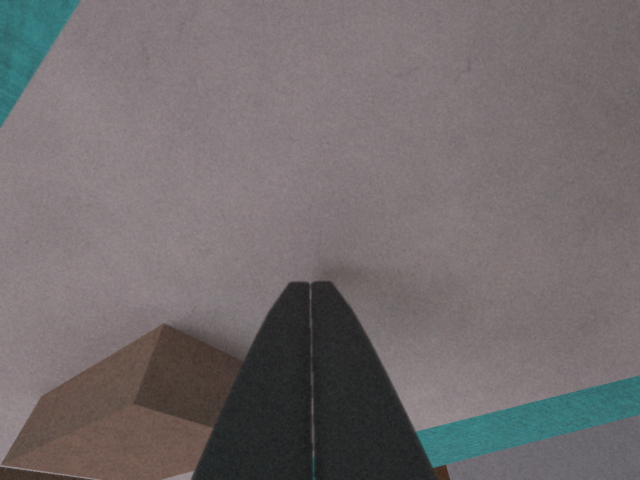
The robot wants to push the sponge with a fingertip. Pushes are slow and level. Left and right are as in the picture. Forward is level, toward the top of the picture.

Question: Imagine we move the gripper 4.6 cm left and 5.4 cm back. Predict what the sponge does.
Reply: It slides along with almost no turn.
